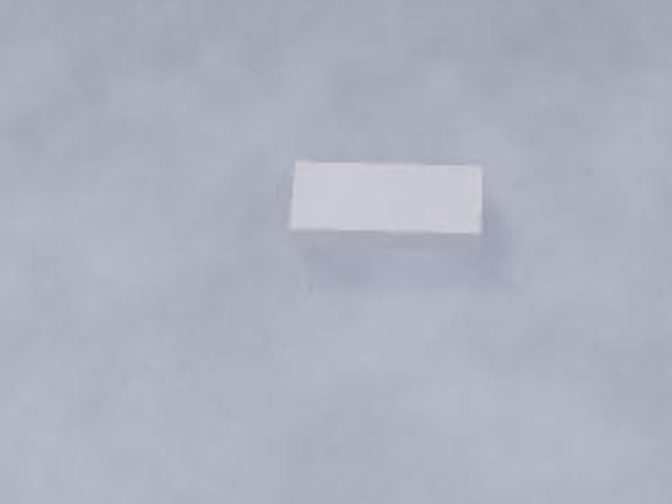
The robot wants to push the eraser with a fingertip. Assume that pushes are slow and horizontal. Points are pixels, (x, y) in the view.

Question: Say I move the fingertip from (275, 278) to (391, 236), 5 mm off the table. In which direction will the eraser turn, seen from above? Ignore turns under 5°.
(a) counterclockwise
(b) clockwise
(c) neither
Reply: c
